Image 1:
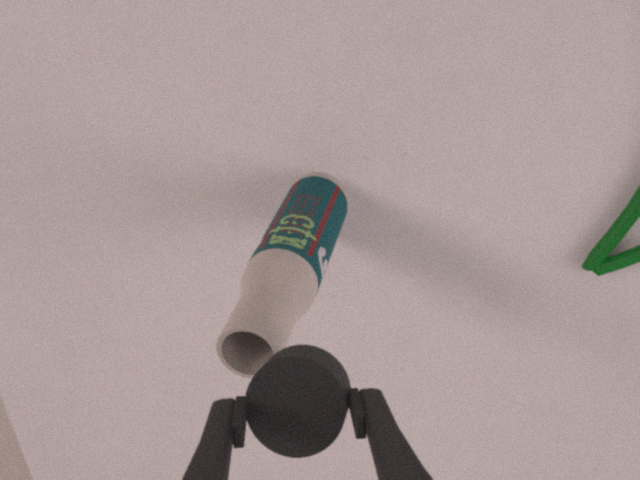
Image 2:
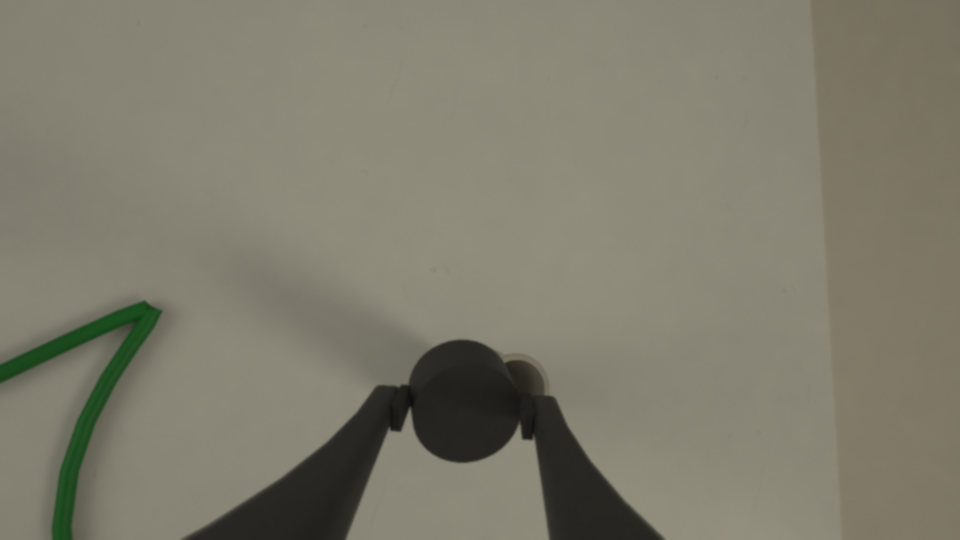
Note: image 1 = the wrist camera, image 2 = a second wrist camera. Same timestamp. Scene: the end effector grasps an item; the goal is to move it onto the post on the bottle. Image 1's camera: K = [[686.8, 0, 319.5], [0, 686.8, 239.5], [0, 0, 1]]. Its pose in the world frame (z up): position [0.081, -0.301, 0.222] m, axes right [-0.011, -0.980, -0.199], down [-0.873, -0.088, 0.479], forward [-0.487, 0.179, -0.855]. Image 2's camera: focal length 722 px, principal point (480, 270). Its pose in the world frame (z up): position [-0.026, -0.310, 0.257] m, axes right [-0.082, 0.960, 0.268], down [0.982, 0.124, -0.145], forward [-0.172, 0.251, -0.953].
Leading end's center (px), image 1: (304, 391)
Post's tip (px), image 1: (247, 353)
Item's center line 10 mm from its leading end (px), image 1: (296, 403)
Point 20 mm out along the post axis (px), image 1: (222, 407)
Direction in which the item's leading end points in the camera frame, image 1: [0.14, -0.05, 0.99]
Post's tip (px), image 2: (517, 388)
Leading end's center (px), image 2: (459, 386)
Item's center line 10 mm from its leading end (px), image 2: (465, 407)
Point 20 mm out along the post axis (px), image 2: (547, 390)
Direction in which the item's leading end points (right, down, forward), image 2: [-0.16, -0.29, 0.94]
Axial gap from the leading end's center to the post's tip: 11.8 mm
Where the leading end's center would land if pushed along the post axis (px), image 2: (446, 385)
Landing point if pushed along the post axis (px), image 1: (314, 359)
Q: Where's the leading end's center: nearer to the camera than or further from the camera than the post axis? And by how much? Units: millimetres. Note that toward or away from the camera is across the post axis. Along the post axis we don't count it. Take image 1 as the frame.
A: Nearer, 6.3 mm
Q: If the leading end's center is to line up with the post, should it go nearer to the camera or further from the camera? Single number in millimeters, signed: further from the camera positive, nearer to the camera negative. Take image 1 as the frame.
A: 6.3
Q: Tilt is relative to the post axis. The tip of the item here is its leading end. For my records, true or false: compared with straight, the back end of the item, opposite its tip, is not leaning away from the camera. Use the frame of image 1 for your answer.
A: True
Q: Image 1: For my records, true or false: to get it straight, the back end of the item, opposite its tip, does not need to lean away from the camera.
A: False
